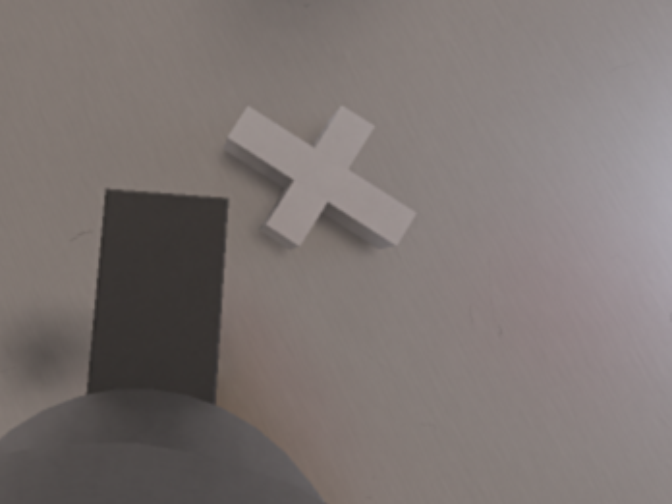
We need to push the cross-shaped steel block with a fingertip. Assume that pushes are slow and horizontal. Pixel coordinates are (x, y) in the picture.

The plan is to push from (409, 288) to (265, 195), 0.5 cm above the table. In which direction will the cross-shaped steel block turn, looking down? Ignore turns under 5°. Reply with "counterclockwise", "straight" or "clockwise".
clockwise
